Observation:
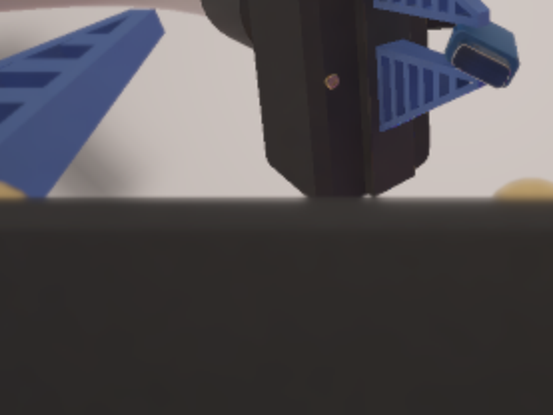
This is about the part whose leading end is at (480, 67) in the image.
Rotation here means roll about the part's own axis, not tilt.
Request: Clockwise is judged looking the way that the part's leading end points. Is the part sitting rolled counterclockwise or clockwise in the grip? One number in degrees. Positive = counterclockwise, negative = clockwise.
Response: 27
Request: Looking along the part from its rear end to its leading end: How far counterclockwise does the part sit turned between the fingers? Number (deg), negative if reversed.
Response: 27
